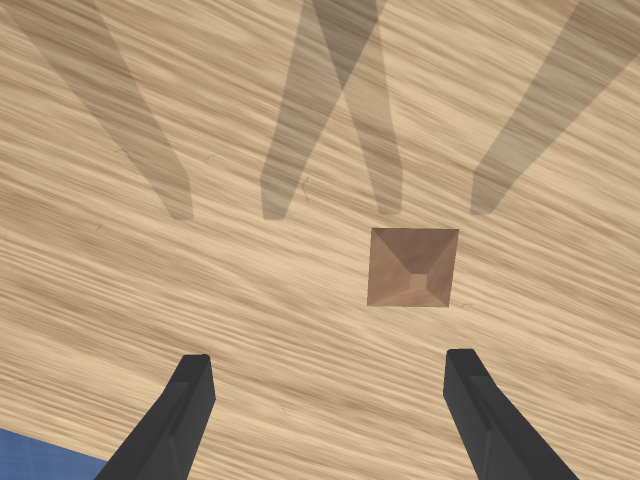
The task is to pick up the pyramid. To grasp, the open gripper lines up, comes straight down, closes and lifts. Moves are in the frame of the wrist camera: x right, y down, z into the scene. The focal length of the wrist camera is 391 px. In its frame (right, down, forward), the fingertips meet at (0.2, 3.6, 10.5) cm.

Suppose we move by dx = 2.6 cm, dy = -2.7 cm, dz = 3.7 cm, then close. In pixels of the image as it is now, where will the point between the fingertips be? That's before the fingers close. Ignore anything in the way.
(397, 264)

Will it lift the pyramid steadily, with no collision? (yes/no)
no
